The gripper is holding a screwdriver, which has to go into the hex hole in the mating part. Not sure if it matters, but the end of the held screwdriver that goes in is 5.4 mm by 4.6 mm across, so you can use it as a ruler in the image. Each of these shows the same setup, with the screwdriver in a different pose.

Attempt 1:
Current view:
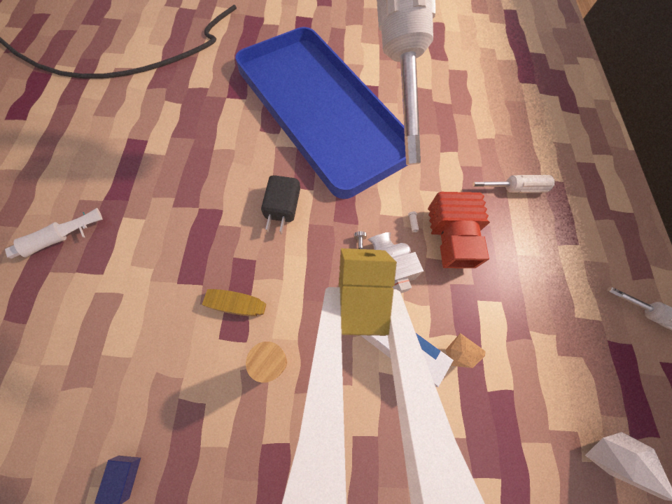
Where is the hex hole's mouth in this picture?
(366, 254)

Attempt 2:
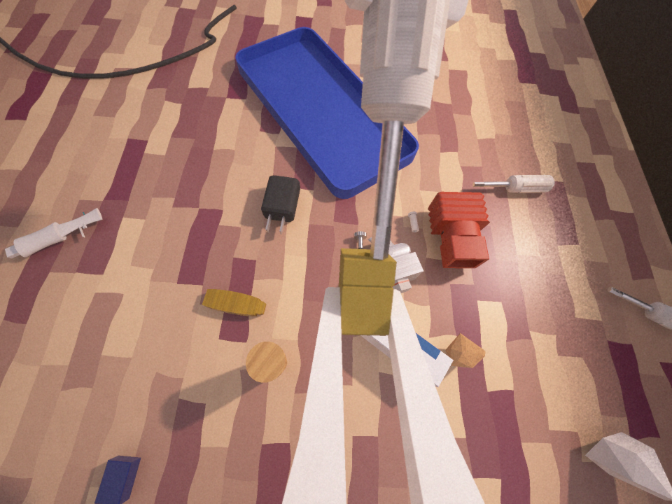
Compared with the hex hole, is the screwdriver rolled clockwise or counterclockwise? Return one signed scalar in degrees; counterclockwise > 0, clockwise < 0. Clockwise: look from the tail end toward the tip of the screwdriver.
13
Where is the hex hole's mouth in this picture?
(366, 254)

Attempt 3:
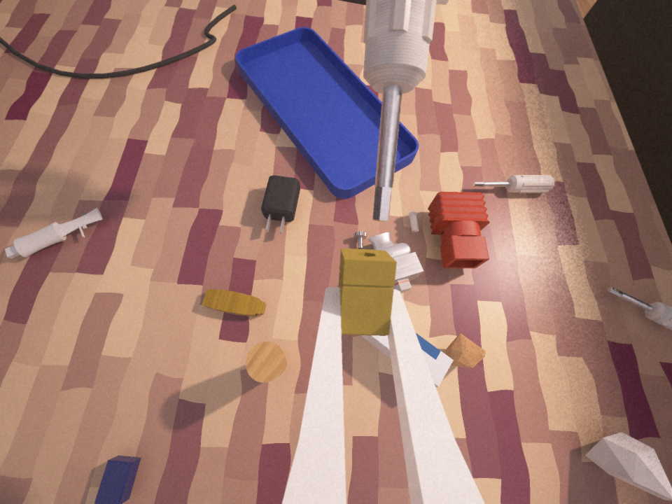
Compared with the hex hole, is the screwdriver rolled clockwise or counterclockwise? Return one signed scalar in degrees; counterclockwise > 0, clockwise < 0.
-20
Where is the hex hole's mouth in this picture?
(366, 254)

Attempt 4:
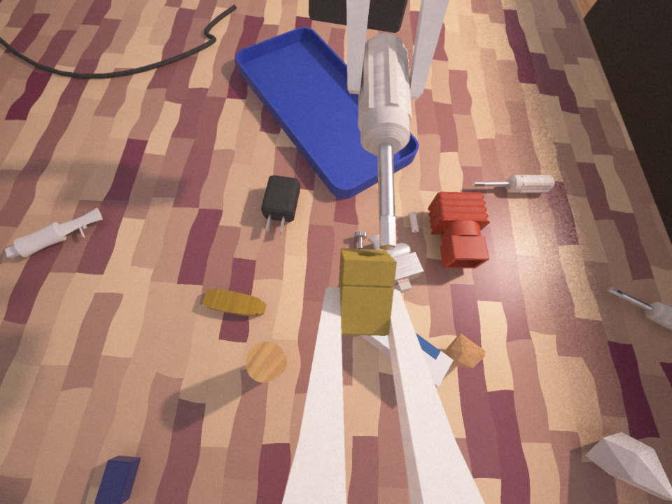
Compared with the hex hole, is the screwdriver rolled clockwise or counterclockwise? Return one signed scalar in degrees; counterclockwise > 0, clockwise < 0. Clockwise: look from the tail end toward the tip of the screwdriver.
-1
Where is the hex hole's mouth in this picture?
(366, 254)

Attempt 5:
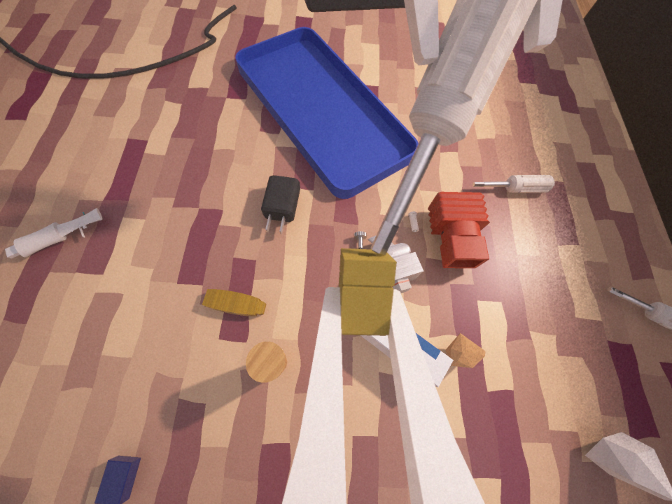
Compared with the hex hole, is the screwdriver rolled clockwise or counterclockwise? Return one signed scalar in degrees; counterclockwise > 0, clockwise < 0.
0
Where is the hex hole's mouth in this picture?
(366, 254)

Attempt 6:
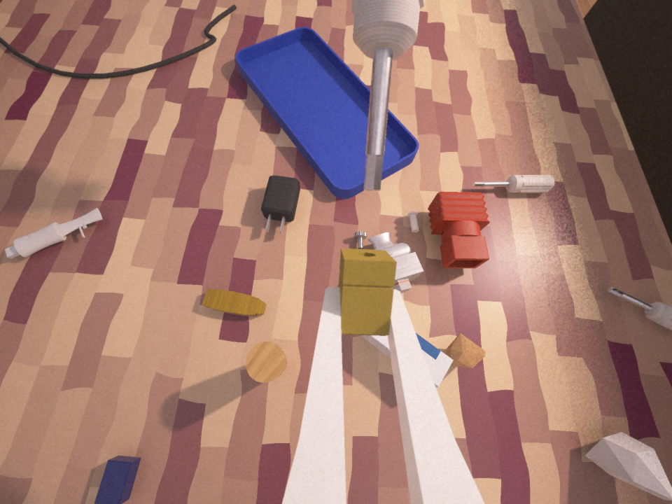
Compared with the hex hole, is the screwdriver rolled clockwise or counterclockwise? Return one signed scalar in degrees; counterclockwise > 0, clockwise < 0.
0
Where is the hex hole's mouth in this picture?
(366, 254)
